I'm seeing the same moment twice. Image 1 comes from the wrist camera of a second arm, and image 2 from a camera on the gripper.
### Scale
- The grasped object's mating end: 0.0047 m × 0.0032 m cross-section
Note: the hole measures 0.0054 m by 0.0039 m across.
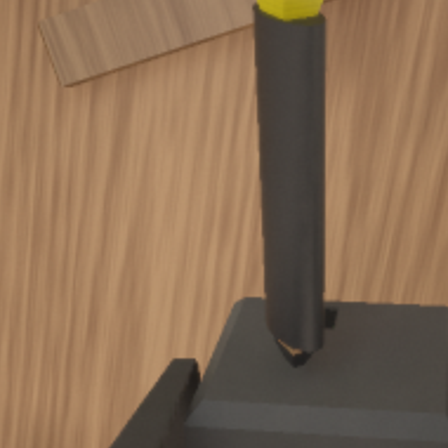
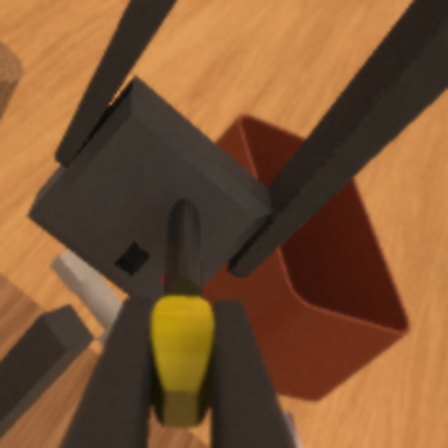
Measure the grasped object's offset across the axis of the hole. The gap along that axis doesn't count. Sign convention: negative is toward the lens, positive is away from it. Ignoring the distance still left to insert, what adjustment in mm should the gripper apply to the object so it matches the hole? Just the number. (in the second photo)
9.0
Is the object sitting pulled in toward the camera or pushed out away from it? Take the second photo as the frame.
Pulled in toward the camera, 9.0 mm.
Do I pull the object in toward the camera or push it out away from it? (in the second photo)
Push it out away from the camera, 9.0 mm.
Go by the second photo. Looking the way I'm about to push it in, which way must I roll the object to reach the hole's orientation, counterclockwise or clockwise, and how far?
Clockwise, 39.5°.
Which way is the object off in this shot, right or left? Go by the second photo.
It's off to the right.
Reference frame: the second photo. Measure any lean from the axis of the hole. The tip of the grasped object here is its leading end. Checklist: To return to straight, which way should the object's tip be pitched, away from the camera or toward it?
The tip should be pitched 2.8° toward the camera.
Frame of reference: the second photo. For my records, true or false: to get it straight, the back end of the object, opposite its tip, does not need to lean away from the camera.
False
